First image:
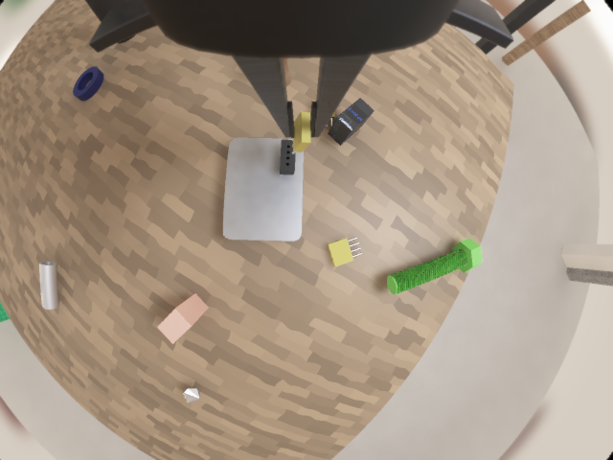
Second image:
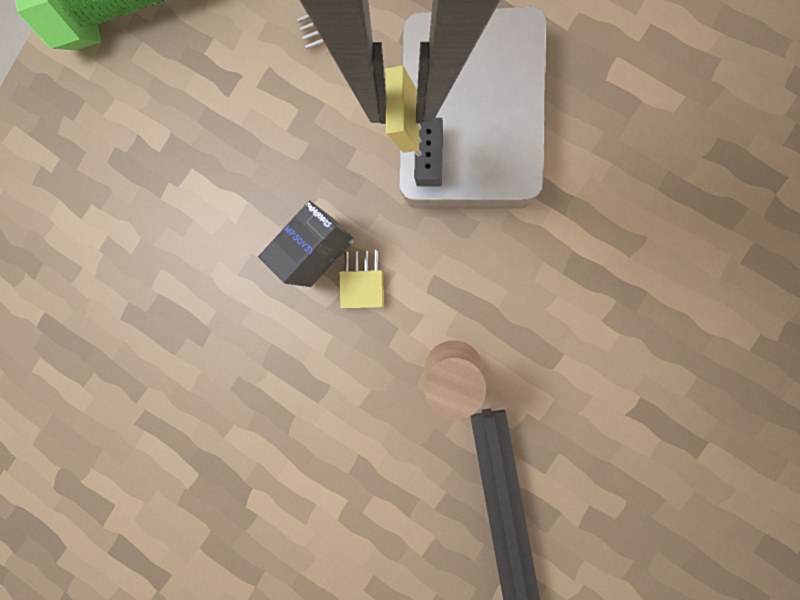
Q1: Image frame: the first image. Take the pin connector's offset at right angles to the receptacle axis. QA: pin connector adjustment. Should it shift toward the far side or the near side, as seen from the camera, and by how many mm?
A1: Near side, 2.6 mm
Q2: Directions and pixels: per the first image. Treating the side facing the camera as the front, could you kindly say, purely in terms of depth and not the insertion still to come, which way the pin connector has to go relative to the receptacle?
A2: Toward the front
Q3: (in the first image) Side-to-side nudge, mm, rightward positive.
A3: -2.2 mm
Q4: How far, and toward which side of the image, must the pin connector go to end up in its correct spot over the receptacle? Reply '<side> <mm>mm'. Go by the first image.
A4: left 2.2mm
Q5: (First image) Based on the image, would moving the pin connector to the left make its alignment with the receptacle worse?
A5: No
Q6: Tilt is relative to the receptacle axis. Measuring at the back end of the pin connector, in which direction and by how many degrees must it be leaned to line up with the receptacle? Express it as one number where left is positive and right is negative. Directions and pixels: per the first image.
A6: +11°
